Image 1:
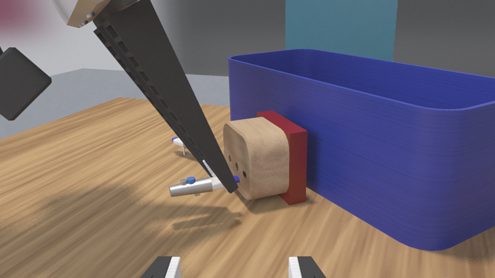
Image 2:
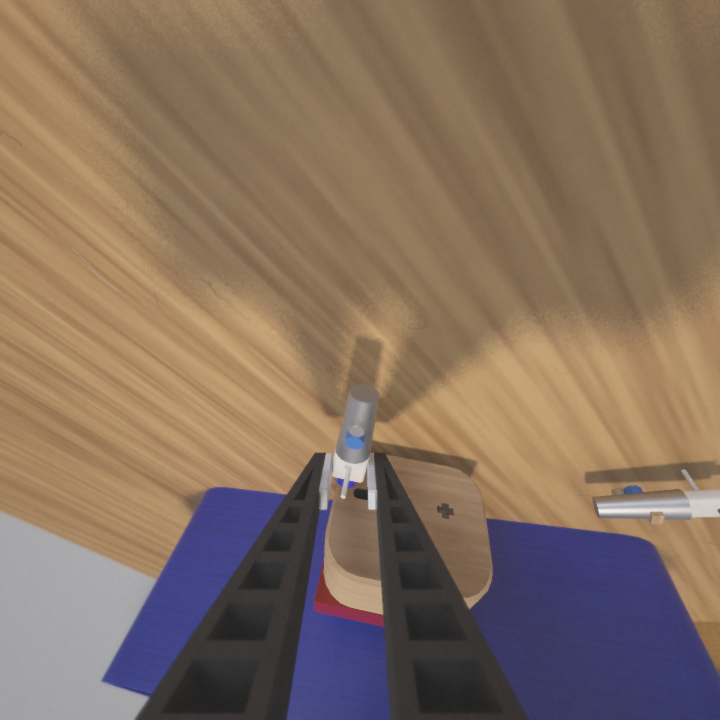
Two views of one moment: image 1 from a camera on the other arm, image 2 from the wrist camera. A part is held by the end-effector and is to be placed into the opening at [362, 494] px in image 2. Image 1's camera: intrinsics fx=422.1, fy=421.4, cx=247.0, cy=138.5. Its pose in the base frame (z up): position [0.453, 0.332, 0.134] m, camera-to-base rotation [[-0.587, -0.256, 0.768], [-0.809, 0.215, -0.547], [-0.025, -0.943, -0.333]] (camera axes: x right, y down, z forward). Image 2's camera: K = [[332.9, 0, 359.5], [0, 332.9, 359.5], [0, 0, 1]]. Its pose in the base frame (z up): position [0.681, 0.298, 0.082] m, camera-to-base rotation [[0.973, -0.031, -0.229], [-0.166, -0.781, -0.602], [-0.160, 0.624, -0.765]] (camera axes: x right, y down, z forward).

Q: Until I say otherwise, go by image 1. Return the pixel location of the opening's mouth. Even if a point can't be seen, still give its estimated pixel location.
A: (244, 174)
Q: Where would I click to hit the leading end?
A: (238, 179)
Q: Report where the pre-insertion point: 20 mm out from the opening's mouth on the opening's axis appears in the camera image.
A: (214, 179)
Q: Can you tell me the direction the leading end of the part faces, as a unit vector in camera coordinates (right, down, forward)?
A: [0.95, -0.15, 0.28]
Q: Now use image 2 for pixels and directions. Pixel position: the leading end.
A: (346, 482)
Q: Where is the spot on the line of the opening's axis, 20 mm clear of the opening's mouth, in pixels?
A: (368, 461)
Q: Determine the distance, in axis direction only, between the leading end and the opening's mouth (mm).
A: 6.3 mm
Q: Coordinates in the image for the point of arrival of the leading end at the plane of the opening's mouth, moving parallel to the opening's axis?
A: (345, 492)
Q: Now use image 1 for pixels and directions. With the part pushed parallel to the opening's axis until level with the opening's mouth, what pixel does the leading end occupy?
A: (247, 177)
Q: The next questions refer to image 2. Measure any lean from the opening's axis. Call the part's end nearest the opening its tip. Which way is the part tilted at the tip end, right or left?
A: Left
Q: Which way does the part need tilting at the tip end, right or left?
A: Right
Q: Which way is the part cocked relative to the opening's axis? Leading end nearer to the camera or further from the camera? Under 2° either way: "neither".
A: neither
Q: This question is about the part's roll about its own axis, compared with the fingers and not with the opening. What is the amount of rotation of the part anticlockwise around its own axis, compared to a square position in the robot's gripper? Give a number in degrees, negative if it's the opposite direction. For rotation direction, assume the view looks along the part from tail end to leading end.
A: -9
